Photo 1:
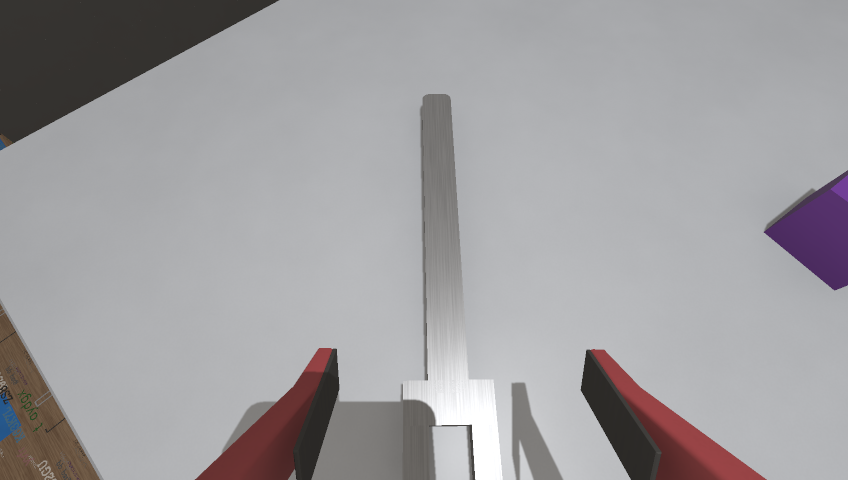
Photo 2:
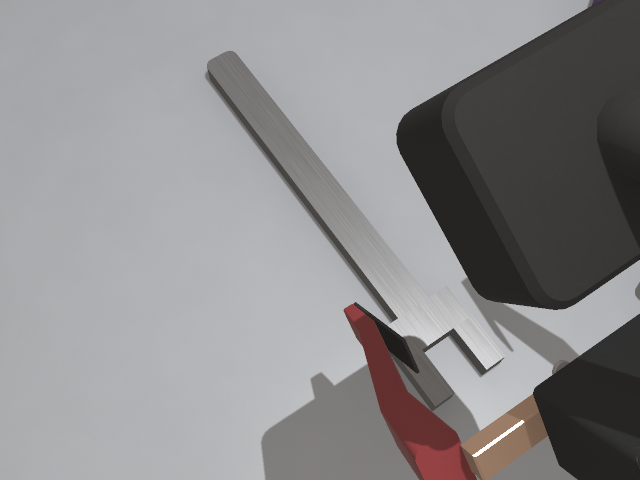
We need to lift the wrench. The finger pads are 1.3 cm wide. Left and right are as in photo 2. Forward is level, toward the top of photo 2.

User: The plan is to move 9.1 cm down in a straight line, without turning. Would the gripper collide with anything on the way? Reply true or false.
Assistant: true
